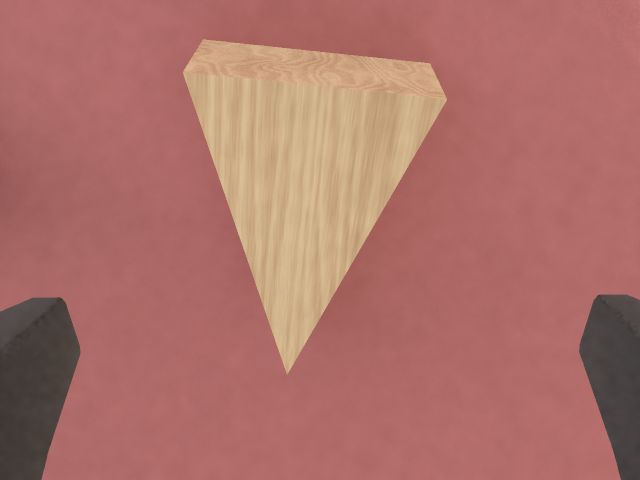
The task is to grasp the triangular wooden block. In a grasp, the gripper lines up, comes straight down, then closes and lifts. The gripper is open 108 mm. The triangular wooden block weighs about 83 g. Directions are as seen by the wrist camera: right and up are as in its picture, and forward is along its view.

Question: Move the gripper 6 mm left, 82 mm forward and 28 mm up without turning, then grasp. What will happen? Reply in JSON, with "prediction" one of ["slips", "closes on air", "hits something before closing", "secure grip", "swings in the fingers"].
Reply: {"prediction": "secure grip"}

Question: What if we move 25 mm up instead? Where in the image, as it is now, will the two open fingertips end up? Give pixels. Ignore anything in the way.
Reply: [73, 208] and [586, 204]
